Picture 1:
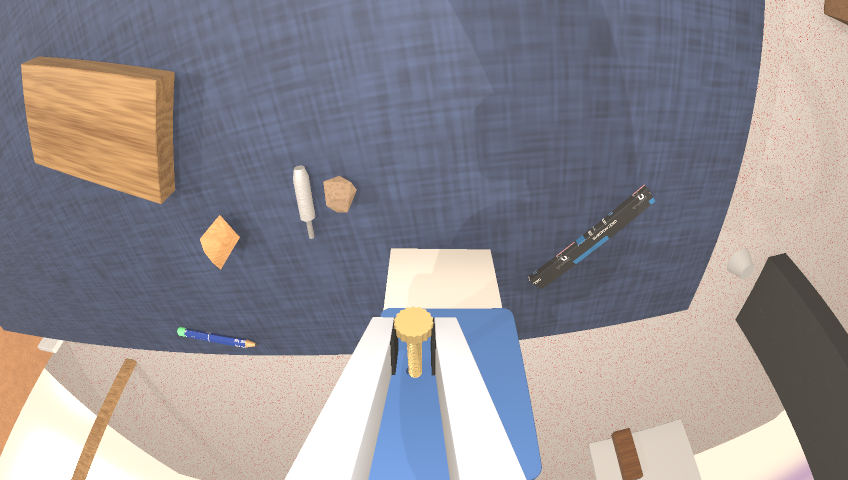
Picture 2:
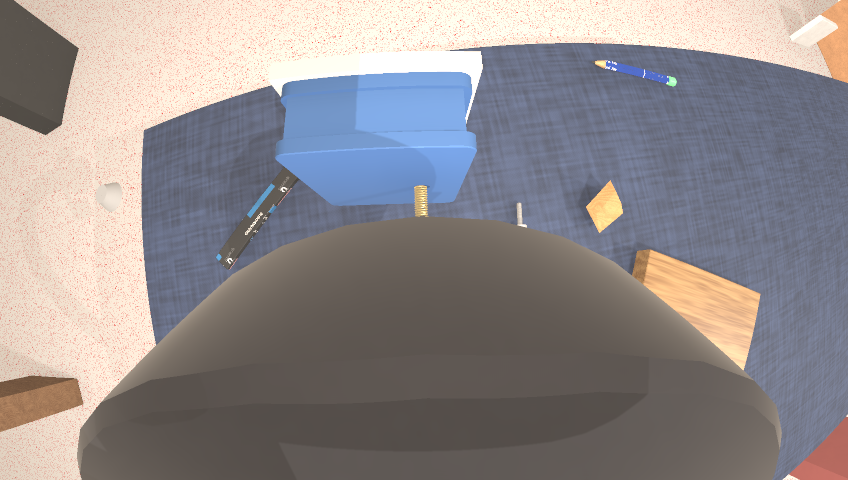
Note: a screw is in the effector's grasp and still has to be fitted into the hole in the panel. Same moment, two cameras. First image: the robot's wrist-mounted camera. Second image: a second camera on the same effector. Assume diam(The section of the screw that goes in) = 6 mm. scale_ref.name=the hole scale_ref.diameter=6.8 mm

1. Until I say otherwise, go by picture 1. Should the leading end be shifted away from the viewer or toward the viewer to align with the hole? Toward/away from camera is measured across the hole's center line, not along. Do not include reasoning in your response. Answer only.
away
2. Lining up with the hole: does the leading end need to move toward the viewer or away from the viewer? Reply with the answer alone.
away
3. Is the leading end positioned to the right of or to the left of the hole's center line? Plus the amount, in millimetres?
right, 1 mm
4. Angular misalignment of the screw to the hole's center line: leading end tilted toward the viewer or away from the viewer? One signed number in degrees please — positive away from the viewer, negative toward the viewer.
1
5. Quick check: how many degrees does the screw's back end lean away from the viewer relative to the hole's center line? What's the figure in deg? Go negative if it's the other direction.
-1
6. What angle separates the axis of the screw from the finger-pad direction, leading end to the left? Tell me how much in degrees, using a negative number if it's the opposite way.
0
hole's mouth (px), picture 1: (413, 371)
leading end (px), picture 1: (415, 372)
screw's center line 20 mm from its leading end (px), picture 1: (414, 346)
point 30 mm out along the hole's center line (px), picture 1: (412, 329)
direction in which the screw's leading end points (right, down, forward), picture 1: [0.00, 0.79, 0.62]
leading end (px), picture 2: (420, 186)
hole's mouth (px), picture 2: (422, 186)
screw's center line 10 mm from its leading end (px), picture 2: (421, 208)
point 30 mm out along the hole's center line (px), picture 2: (424, 253)
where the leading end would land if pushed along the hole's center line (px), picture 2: (420, 186)
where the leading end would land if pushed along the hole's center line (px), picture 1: (415, 372)
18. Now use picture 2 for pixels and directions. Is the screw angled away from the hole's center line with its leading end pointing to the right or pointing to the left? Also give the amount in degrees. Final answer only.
0 degrees
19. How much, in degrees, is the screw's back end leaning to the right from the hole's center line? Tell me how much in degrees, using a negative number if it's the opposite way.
0
